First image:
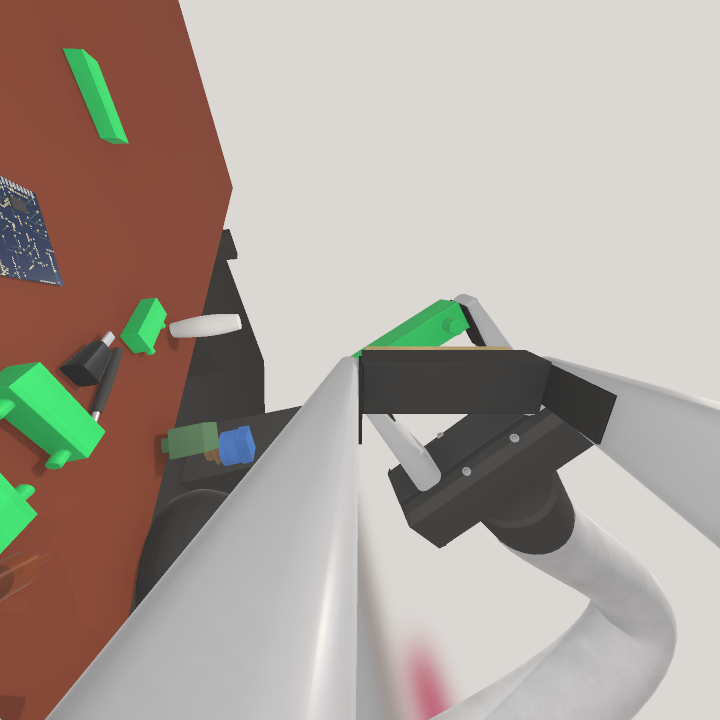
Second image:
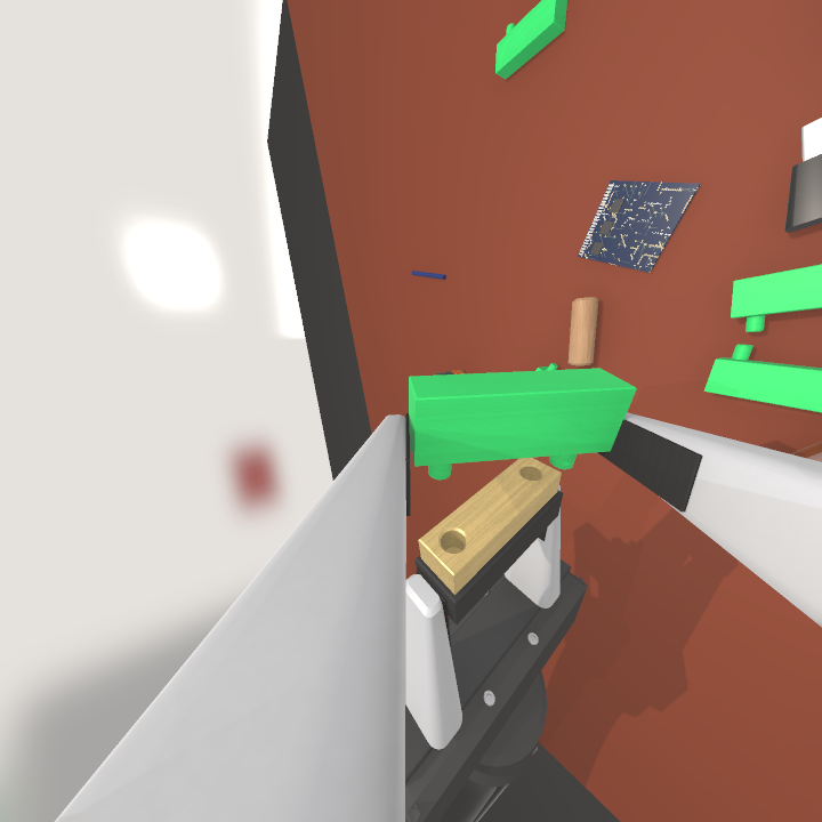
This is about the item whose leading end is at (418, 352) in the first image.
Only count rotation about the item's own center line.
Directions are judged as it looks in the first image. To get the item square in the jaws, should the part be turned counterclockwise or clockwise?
counterclockwise
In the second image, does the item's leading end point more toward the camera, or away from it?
away
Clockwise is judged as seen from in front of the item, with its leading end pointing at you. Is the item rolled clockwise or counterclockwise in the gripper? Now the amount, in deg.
6 degrees clockwise
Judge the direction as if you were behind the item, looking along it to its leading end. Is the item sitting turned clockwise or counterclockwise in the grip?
counterclockwise
